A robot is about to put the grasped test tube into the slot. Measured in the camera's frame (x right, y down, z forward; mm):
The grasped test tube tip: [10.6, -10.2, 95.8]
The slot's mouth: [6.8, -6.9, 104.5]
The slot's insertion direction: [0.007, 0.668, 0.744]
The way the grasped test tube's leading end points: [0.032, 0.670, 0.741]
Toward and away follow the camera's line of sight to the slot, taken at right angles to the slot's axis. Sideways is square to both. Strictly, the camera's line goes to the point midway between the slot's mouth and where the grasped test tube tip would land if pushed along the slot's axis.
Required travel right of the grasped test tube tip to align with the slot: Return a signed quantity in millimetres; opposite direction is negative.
-4
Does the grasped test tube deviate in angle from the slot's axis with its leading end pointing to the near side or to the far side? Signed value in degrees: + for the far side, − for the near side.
0
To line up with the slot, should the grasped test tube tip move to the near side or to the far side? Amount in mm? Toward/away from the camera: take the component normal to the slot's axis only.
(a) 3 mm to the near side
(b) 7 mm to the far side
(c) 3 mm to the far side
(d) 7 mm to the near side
c
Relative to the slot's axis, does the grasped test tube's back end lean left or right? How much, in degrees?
left, 1°
